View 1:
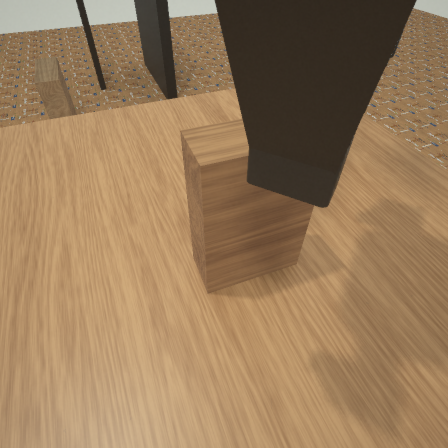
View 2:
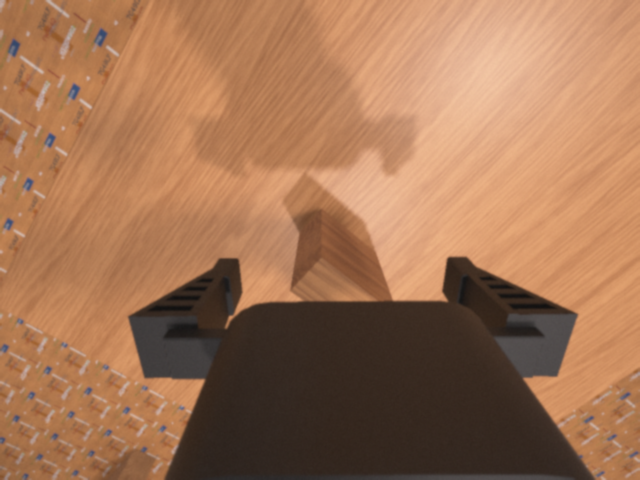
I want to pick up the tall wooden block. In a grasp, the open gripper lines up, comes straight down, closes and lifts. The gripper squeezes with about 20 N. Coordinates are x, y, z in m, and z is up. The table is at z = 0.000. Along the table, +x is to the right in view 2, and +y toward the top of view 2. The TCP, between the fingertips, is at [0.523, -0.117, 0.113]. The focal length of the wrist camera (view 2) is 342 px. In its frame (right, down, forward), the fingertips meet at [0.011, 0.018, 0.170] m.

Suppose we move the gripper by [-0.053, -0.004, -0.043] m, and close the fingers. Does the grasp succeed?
No.

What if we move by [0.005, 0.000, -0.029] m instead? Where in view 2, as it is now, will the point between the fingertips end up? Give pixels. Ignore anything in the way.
[347, 251]

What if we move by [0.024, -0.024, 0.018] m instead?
[393, 338]
